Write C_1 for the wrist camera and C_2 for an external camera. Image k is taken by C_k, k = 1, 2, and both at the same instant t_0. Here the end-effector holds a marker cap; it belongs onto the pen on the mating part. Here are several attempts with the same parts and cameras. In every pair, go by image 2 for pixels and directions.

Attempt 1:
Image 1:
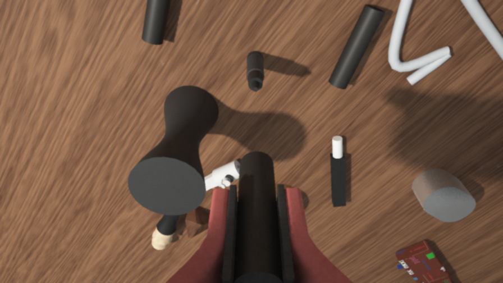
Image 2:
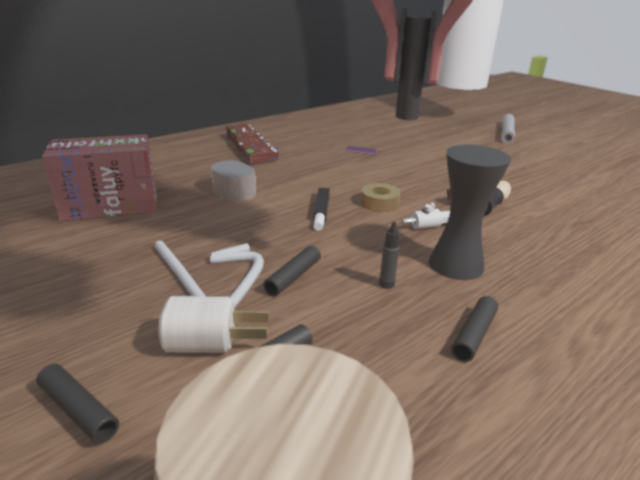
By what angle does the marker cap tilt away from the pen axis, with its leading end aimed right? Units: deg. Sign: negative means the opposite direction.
0
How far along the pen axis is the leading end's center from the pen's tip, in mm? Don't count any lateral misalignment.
59.9 mm

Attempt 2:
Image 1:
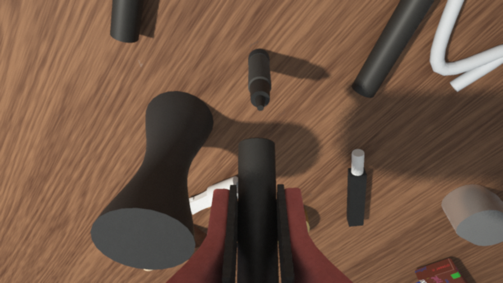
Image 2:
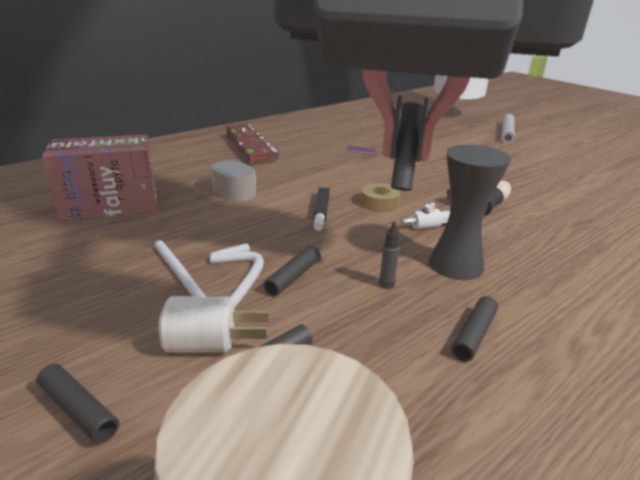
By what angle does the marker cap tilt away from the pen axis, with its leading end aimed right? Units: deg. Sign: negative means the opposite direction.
-1
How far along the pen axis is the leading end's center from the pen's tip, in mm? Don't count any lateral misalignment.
20.7 mm
